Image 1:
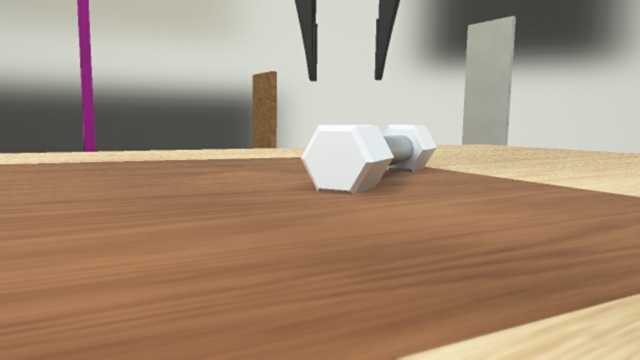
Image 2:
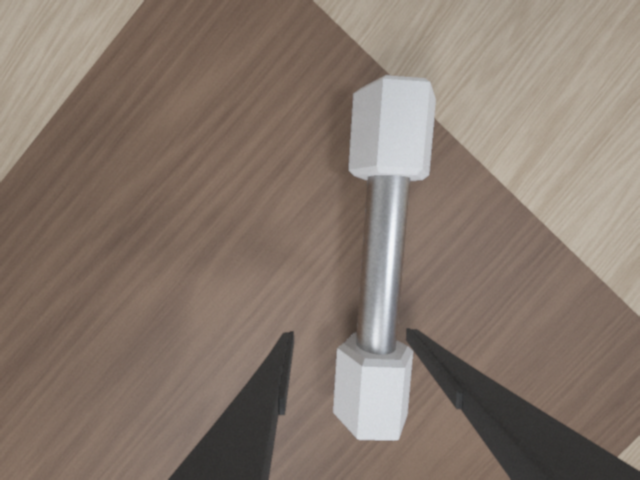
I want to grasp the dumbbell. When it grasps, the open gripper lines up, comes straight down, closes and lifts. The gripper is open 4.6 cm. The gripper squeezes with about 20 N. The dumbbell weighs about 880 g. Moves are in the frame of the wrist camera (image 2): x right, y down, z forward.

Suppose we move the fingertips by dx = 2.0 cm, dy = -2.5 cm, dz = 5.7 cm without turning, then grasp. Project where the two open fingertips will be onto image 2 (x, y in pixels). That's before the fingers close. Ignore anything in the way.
(336, 264) and (410, 263)

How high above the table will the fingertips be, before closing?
1.4 cm

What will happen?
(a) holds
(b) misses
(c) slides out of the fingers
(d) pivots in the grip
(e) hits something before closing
a

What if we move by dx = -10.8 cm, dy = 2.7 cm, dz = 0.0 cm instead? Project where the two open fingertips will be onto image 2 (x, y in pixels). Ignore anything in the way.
(32, 403) and (146, 399)

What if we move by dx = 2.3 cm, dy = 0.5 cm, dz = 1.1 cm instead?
(347, 341) and (449, 338)

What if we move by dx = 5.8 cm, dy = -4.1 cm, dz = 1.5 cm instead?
(422, 237) and (520, 235)

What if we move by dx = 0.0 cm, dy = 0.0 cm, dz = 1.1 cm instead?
(296, 328) and (398, 326)

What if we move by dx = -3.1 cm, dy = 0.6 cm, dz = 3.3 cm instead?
(240, 327) and (327, 325)

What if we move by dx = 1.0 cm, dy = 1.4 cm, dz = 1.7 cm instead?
(319, 354) and (416, 351)

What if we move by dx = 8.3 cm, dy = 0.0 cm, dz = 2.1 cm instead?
(469, 322) and (563, 320)
